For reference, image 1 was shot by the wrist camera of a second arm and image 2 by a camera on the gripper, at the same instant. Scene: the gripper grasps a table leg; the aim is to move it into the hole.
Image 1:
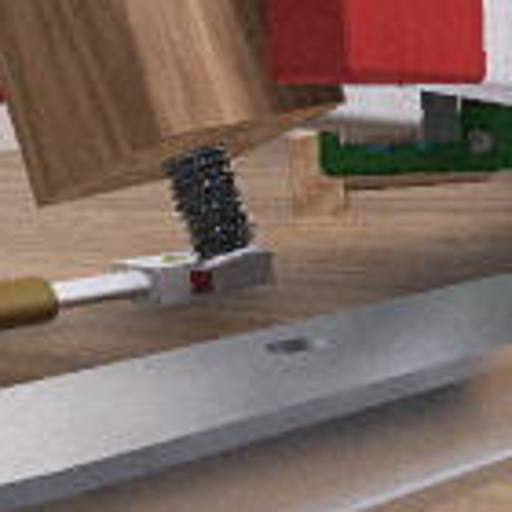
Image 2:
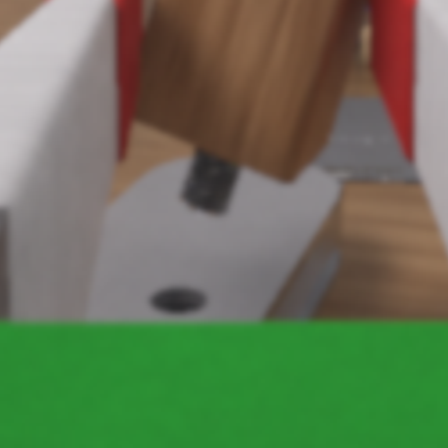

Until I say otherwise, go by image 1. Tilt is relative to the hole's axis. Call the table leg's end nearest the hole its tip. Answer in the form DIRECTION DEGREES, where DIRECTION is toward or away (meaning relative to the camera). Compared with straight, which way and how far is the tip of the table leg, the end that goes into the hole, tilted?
toward 11
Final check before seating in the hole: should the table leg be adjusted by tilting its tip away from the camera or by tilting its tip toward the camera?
It should be adjusted by tilting its tip 11° away from the camera.
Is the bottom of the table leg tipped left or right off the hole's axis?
right
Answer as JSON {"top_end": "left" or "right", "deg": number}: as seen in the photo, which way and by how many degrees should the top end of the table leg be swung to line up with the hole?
{"top_end": "right", "deg": 14}
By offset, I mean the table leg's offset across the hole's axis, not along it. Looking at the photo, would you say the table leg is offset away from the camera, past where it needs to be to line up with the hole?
No
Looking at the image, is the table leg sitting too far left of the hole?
Yes
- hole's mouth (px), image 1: (296, 345)
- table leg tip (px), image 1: (229, 259)
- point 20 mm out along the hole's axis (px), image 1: (281, 176)
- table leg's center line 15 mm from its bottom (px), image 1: (186, 134)
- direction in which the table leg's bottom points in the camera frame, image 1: [0.33, 0.94, -0.01]
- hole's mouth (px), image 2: (178, 300)
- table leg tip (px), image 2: (203, 205)
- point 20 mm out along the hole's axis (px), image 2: (178, 164)
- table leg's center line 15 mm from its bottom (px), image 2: (232, 112)
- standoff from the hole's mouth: 11.3 mm
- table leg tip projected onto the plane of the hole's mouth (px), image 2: (203, 279)
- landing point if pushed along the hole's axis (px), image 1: (239, 357)
